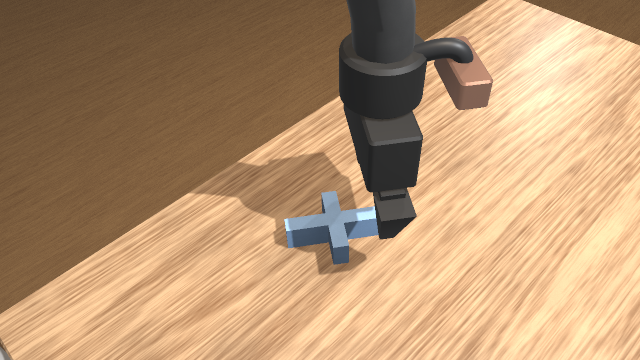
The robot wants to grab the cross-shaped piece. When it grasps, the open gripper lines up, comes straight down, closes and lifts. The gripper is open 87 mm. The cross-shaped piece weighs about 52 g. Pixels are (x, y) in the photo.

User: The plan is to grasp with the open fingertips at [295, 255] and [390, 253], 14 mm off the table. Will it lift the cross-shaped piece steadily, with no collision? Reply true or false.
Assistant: true
